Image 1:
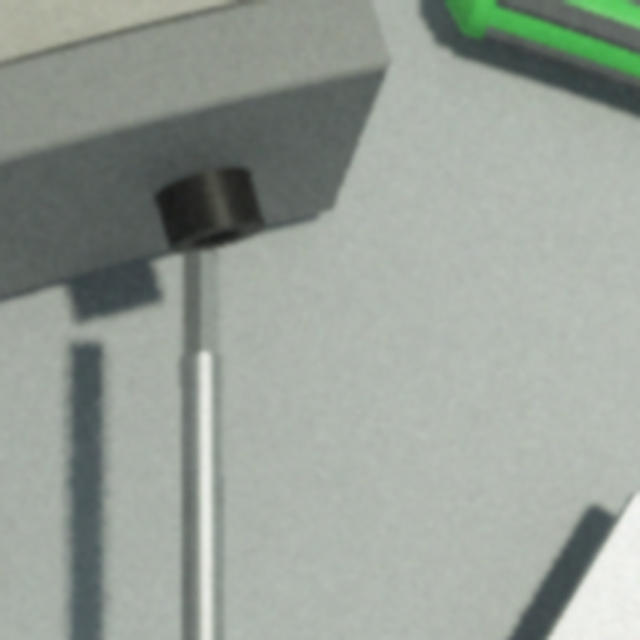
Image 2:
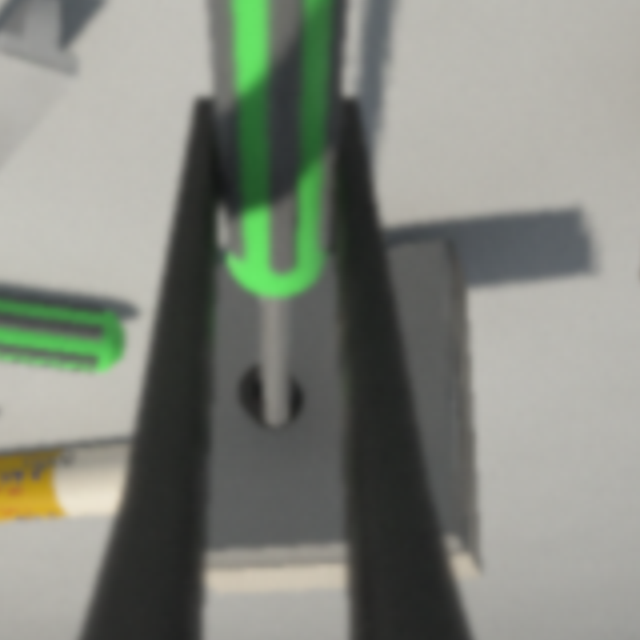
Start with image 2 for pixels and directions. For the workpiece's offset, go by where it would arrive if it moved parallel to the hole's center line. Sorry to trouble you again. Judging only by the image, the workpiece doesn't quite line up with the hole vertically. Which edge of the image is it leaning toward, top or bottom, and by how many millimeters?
Bottom, 6 mm
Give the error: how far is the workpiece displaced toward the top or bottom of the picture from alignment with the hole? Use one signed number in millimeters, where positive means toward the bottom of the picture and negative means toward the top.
+6 mm
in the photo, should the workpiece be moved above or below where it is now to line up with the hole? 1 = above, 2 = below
1
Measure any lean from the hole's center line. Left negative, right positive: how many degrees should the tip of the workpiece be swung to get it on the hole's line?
15°
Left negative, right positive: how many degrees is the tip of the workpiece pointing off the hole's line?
-15°
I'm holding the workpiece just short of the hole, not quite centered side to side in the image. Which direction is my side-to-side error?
Rightward.
